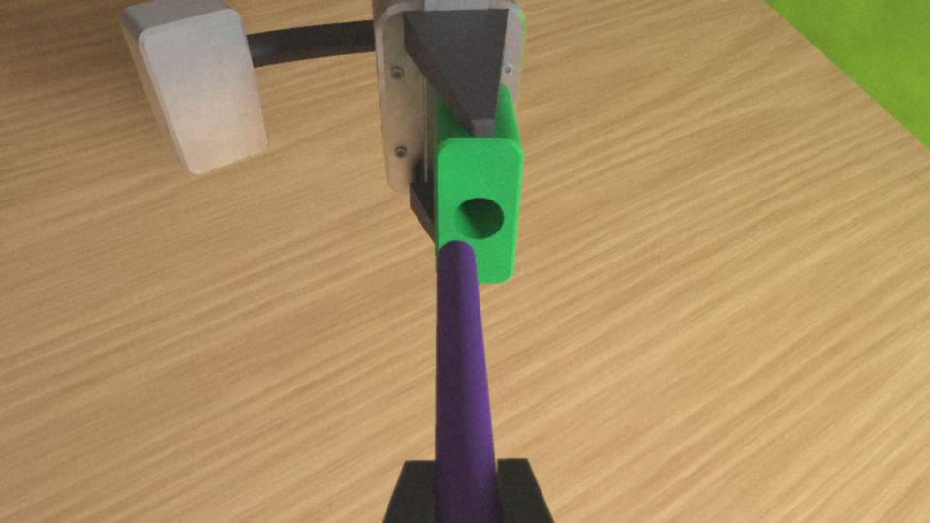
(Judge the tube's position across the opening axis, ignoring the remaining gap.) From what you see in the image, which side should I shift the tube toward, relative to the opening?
The right
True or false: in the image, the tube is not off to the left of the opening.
False
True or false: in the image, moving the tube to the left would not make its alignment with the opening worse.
False
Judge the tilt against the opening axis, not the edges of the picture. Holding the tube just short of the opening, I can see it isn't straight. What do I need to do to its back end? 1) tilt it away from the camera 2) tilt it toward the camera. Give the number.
1
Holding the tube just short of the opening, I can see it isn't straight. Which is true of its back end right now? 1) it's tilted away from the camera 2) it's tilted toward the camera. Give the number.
2
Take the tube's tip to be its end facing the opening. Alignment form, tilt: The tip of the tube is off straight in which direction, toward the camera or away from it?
The tip is off straight by 7° away from the camera.
